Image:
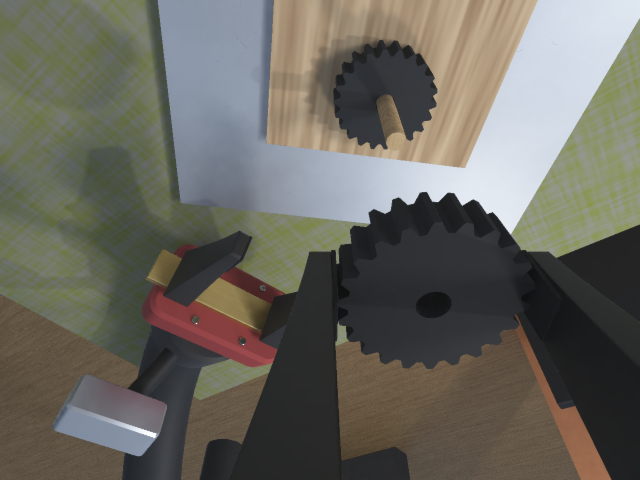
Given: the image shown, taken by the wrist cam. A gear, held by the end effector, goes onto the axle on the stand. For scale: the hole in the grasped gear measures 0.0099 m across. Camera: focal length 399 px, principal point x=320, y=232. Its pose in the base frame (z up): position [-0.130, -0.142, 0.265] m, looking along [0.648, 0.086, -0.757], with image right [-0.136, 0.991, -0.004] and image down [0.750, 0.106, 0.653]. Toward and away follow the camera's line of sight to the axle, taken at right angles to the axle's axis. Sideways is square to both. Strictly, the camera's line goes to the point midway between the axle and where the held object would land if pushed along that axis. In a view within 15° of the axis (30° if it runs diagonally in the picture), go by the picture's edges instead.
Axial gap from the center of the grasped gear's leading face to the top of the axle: 74.2 mm
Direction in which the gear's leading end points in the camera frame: [0.00, -0.54, 0.84]
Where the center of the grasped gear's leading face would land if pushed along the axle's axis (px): x=390, y=150
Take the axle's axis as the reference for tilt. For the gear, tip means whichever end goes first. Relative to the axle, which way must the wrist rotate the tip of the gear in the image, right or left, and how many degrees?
Right, 3.0 degrees
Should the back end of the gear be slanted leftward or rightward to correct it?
It should be slanted leftward.
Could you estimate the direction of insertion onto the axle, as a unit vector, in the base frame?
[0.00, 0.00, -1.00]
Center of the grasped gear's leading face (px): x=421, y=269
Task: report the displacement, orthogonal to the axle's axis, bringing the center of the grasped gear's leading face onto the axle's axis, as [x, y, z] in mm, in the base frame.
[-4.5, 1.6, 0.0]
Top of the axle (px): x=396, y=141
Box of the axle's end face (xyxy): [386, 132, 406, 150]
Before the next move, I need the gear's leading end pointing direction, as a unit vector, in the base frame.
[0.14, 0.02, -0.99]
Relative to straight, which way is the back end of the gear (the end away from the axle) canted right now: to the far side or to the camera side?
Camera side
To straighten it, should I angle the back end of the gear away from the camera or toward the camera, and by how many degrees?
Away from the camera, 7.6 degrees
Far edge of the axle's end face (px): x=398, y=150
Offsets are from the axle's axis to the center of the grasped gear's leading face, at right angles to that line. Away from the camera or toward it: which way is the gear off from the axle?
away
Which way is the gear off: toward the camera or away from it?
Away from the camera, 3.3 mm.
